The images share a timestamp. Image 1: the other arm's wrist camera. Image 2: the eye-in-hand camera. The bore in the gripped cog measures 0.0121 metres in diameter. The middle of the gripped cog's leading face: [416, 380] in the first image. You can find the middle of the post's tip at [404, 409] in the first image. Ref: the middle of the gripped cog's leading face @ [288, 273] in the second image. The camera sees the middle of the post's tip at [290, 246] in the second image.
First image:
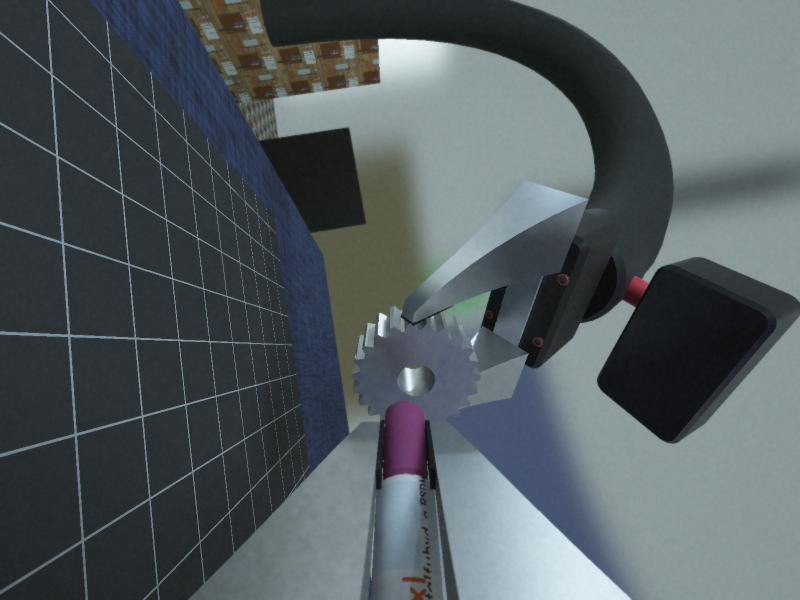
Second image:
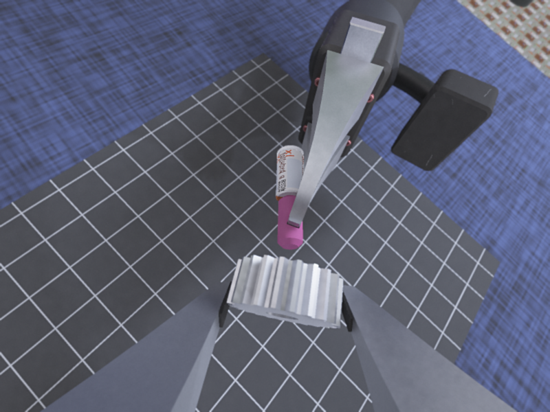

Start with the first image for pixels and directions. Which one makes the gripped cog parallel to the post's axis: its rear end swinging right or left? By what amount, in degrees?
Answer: 2° right
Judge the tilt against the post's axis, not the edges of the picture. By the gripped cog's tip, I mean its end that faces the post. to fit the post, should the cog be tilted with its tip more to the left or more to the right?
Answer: left
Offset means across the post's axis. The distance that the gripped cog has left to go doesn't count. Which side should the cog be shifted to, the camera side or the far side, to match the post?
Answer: The camera side, 1 mm.
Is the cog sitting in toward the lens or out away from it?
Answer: out
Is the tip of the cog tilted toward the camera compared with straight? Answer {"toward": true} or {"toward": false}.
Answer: {"toward": true}
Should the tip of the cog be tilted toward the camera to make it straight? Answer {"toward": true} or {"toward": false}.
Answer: {"toward": false}
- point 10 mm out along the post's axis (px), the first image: [404, 383]
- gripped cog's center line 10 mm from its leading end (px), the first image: [414, 363]
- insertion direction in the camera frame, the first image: [0.00, 0.54, -0.84]
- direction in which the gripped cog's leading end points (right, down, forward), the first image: [0.02, 0.40, -0.92]
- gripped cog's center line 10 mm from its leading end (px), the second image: [284, 300]
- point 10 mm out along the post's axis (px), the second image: [289, 270]
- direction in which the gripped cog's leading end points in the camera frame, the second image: [0.19, -0.87, 0.46]
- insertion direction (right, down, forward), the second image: [0.03, -0.88, 0.48]
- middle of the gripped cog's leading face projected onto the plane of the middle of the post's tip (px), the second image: [289, 243]
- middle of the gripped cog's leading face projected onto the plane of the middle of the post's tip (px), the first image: [417, 411]
